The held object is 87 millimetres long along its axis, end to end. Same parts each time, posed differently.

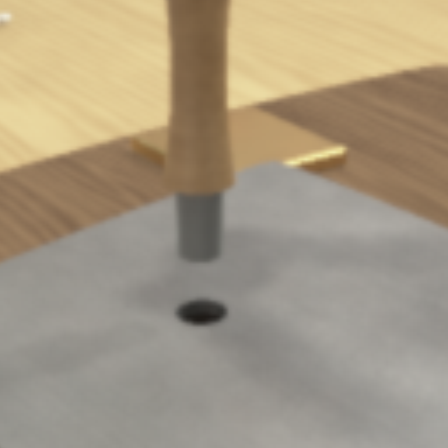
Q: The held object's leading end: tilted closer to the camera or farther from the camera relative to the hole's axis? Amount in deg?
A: closer, 2 deg
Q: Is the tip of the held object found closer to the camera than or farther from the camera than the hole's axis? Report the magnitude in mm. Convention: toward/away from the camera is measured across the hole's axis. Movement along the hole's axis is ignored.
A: closer, 1.6 mm
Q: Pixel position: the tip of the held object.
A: (199, 253)
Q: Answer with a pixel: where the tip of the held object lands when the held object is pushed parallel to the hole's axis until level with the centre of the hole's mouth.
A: (202, 316)

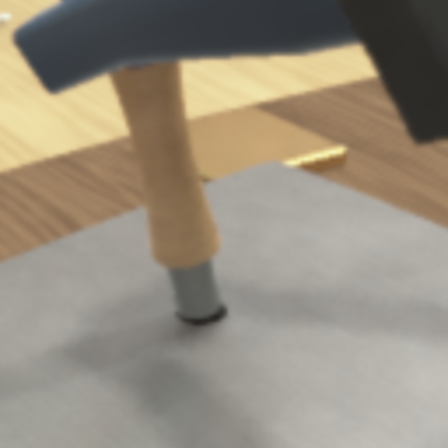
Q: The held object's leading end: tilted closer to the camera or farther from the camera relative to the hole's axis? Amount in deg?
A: farther, 11 deg
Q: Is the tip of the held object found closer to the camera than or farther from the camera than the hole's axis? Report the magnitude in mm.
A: closer, 2.2 mm
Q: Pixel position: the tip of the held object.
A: (199, 304)
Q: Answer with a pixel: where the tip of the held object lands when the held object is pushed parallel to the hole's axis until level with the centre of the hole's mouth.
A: (199, 318)

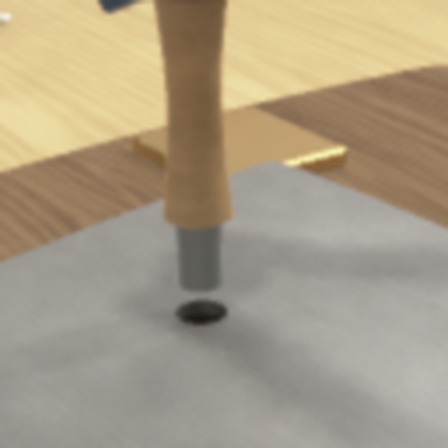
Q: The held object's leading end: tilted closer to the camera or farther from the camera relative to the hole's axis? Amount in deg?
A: 0 deg
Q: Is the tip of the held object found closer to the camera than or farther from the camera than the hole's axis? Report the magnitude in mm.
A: 0.0 mm
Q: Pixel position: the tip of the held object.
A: (200, 282)
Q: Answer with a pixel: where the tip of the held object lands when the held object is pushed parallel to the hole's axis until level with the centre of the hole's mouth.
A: (201, 312)

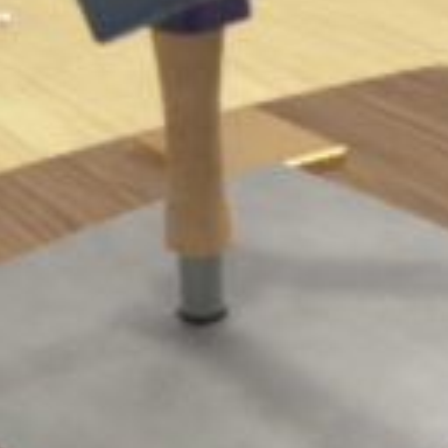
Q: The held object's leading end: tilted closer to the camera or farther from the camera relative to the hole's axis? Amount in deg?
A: farther, 3 deg
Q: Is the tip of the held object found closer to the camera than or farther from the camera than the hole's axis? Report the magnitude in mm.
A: closer, 1.6 mm
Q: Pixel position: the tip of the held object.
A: (202, 305)
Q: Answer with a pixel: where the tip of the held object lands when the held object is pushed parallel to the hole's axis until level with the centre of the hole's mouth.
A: (202, 316)

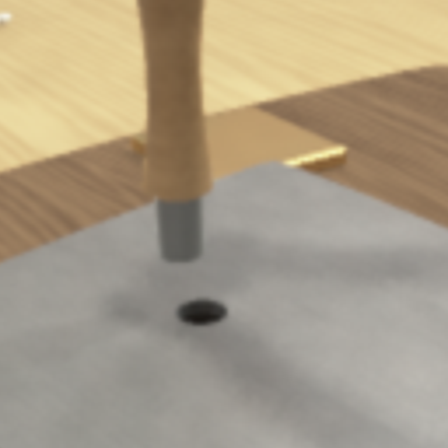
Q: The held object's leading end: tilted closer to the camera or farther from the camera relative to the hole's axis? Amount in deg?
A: farther, 4 deg
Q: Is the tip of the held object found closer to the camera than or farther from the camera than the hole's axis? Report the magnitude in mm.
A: farther, 3.2 mm
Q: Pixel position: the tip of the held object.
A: (181, 251)
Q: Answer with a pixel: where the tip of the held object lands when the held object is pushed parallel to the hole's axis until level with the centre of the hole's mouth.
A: (183, 305)

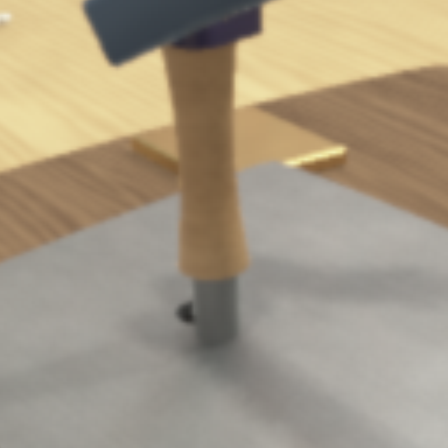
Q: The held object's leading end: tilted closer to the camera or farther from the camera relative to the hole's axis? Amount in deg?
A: 0 deg
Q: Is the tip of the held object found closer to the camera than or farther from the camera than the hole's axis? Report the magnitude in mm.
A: closer, 8.0 mm
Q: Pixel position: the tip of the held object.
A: (218, 331)
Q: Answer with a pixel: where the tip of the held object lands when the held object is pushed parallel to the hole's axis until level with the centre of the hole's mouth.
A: (218, 332)

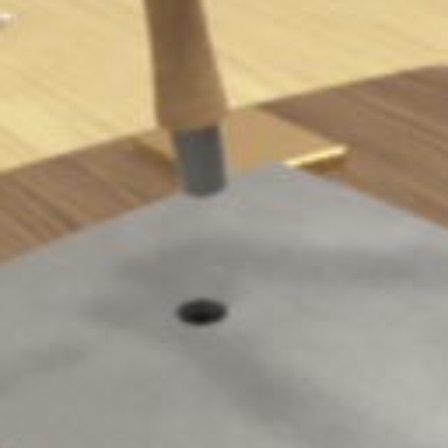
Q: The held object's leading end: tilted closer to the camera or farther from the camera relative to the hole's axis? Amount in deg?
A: farther, 4 deg
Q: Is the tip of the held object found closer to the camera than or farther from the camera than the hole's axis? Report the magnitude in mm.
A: closer, 1.0 mm
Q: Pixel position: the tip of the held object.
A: (204, 186)
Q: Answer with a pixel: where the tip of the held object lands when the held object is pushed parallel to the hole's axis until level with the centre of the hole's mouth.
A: (208, 314)

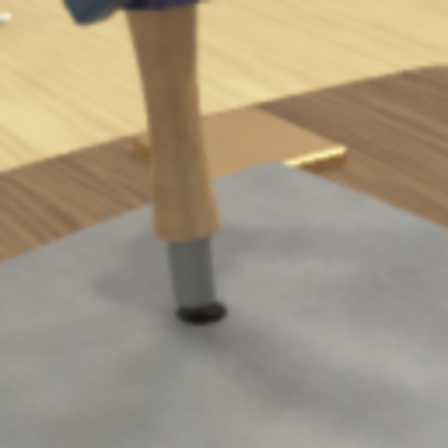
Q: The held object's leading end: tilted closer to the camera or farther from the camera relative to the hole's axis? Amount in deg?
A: closer, 6 deg
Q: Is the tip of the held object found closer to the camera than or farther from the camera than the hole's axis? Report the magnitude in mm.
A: farther, 0.8 mm
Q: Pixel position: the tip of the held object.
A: (195, 298)
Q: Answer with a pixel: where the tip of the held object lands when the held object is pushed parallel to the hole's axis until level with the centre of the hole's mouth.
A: (195, 310)
